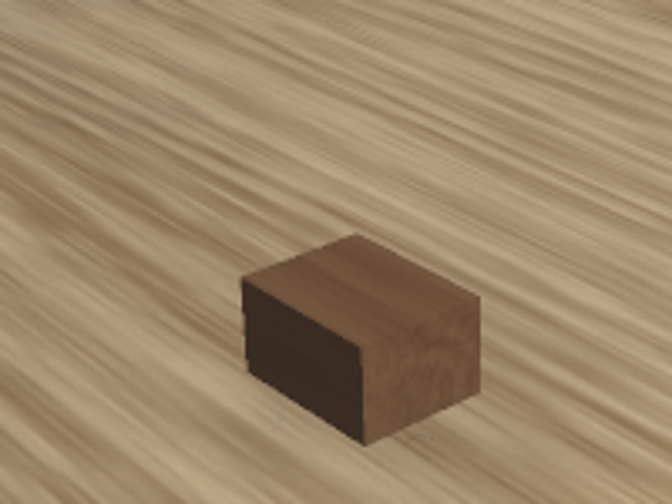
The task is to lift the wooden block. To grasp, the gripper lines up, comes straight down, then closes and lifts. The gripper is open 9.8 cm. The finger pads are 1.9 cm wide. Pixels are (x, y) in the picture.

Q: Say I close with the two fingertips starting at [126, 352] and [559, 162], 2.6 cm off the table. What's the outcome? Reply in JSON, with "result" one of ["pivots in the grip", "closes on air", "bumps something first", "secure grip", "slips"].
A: {"result": "closes on air"}
